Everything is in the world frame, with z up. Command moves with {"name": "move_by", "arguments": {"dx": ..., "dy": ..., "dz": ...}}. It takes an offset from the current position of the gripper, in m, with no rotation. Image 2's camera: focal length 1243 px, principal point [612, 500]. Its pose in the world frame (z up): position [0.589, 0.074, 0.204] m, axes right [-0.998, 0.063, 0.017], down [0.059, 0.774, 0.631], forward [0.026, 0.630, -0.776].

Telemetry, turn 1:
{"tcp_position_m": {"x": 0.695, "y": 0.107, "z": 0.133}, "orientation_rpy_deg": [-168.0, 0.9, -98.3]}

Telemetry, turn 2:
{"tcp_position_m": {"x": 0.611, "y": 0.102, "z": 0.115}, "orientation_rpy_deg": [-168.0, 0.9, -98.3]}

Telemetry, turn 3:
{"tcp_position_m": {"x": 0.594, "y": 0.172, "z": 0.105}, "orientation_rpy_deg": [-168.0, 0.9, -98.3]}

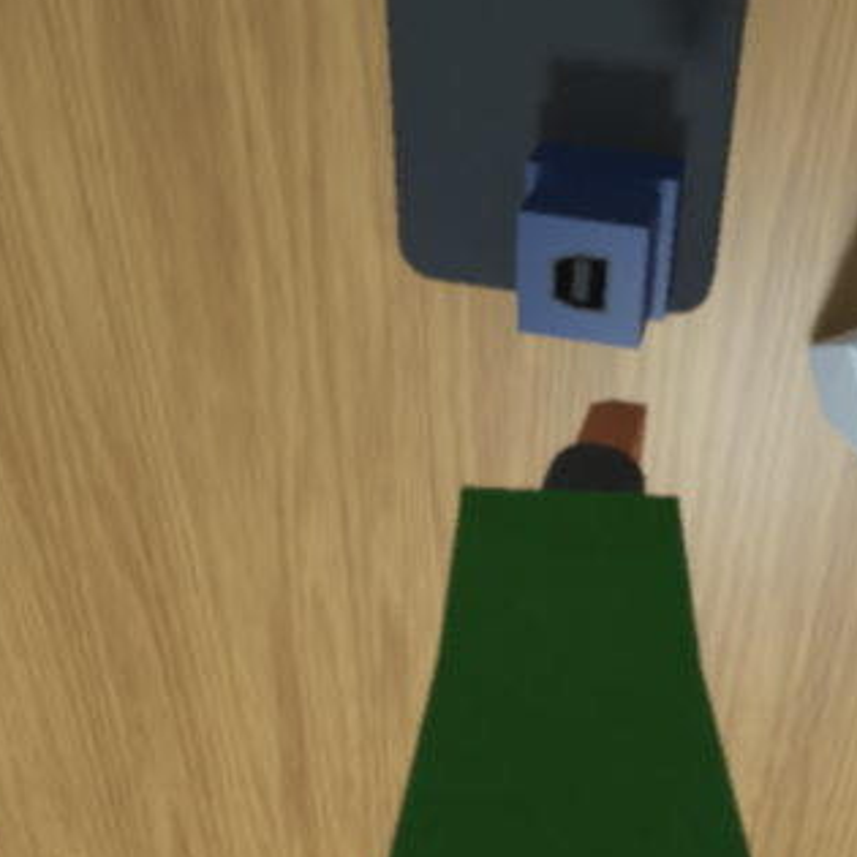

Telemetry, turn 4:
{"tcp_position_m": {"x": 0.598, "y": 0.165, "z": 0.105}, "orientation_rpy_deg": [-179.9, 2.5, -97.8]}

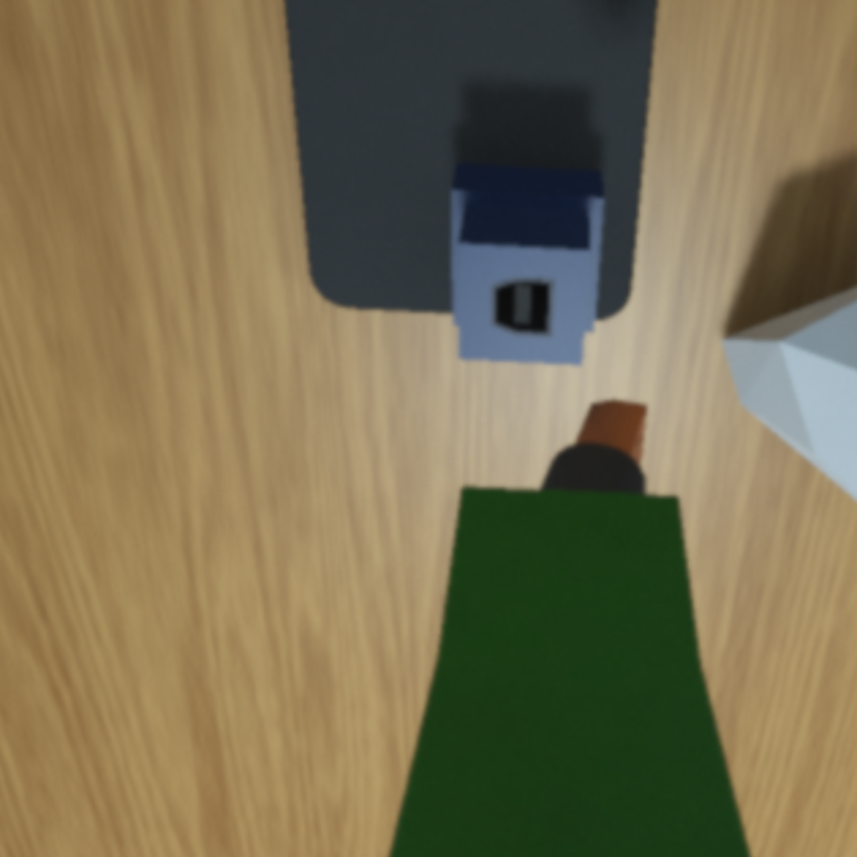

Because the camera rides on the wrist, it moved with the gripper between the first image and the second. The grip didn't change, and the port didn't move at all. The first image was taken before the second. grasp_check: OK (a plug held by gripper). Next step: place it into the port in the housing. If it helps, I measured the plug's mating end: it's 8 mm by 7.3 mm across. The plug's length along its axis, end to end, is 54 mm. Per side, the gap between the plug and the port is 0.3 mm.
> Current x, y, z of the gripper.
{"x": 0.598, "y": 0.165, "z": 0.105}
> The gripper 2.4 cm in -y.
{"name": "move_by", "arguments": {"dx": 0.000, "dy": -0.024, "dz": 0.000}}
